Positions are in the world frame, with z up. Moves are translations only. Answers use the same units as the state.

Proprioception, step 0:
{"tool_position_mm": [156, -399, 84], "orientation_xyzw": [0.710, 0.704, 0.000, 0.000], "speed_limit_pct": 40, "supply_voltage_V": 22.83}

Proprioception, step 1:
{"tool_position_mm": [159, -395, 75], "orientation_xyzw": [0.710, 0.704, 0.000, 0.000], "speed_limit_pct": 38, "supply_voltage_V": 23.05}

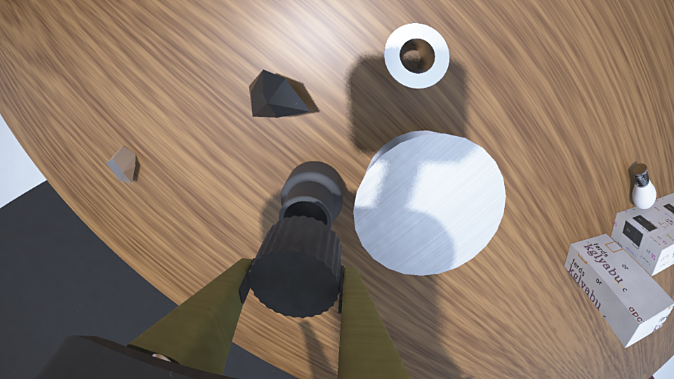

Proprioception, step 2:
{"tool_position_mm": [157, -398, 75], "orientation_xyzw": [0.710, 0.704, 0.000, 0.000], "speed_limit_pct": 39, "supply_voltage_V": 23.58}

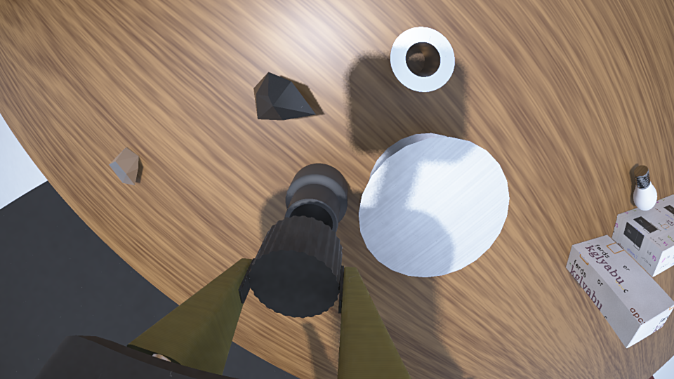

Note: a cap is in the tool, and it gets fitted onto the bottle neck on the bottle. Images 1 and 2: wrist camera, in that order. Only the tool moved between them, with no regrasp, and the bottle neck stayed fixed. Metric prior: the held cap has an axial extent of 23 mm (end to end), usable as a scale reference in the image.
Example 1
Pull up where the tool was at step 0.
[156, -399, 84]

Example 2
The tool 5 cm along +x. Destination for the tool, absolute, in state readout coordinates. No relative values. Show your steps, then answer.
Now at [157, -398, 75]
Move by [50, 0, 0]
x: 157 + 50 = 207
y: -398 + 0 = -398
z: 75 + 0 = 75
=> [207, -398, 75]
